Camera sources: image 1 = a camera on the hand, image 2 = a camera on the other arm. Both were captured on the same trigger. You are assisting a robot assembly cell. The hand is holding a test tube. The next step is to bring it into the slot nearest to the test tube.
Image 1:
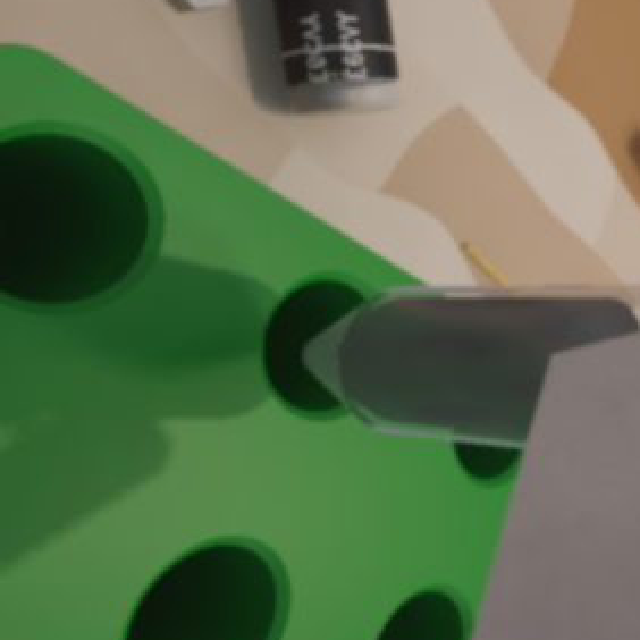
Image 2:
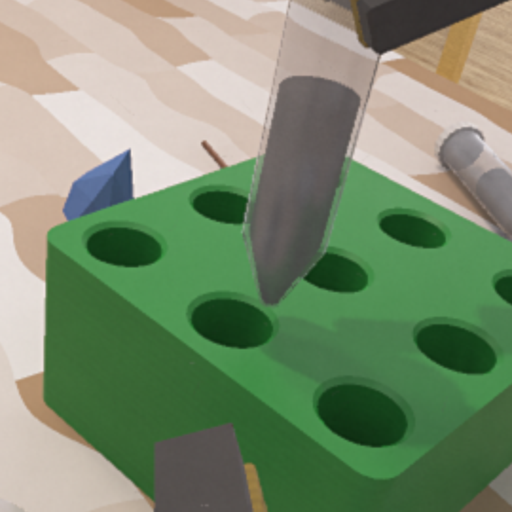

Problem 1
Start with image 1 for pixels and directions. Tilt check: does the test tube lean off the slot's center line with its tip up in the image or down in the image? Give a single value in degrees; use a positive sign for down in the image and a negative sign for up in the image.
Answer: 0

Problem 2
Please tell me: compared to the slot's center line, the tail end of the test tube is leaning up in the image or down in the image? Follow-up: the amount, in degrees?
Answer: 0°

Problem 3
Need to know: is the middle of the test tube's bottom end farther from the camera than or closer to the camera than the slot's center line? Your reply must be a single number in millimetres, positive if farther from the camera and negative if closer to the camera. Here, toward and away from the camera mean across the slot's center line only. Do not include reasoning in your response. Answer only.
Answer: -10.6

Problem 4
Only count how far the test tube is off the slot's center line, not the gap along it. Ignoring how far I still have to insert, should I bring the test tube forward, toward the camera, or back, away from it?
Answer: I should bring it back.

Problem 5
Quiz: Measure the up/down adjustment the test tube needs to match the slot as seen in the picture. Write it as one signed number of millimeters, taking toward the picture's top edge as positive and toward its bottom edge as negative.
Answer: +2.1 mm
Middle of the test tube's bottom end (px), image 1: (318, 355)
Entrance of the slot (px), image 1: (330, 345)
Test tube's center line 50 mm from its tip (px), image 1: (506, 364)
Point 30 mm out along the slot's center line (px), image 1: (429, 349)
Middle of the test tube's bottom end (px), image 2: (269, 301)
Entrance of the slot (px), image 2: (232, 318)
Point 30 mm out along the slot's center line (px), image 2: (248, 243)
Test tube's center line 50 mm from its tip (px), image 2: (302, 163)
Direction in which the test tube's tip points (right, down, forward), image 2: [-0.13, 0.75, 0.65]
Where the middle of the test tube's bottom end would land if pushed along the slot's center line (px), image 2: (263, 326)
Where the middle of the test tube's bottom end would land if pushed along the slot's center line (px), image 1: (284, 353)
